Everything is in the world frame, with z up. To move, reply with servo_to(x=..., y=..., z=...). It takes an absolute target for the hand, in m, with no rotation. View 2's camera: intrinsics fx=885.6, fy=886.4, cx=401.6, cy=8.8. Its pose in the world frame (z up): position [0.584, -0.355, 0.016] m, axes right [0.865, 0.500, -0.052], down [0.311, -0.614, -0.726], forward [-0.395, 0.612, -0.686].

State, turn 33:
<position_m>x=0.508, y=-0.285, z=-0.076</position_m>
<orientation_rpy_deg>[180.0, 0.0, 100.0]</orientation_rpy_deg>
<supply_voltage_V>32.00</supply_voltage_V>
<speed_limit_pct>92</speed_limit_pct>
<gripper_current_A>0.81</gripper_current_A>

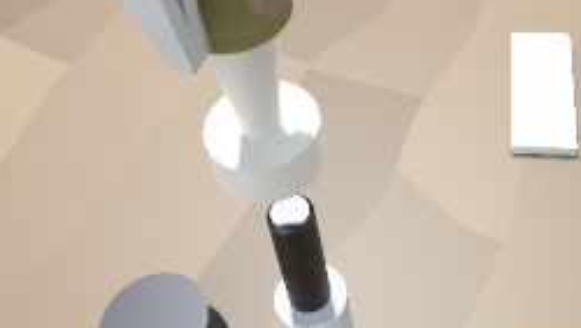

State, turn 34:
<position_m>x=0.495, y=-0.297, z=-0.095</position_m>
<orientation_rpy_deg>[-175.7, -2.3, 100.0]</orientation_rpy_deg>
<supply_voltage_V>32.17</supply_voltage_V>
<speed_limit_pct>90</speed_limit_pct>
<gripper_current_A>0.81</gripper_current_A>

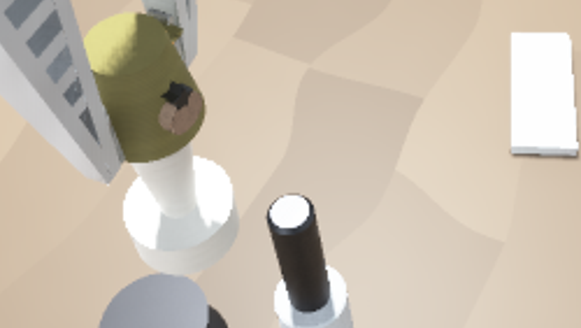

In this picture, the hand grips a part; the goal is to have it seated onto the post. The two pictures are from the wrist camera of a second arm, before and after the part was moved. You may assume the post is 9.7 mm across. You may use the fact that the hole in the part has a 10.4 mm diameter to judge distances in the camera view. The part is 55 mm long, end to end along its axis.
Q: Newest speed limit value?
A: 90%

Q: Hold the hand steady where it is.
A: servo_to(x=0.495, y=-0.297, z=-0.095)
